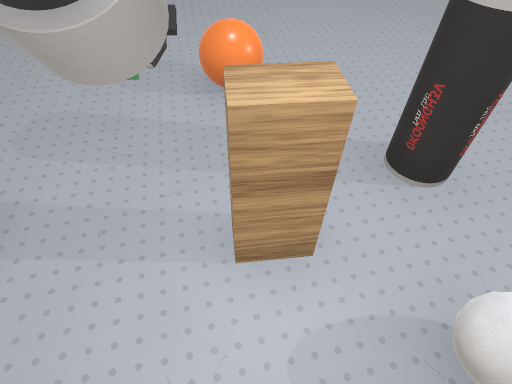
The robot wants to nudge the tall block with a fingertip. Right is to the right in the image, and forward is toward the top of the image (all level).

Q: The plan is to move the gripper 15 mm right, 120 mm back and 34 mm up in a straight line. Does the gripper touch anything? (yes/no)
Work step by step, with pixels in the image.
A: Path of the gripper's tip: (132, 67) to (77, 124)
Height above the table: 64 mm to 98 mm
Nothing is in the way.
Answer: no
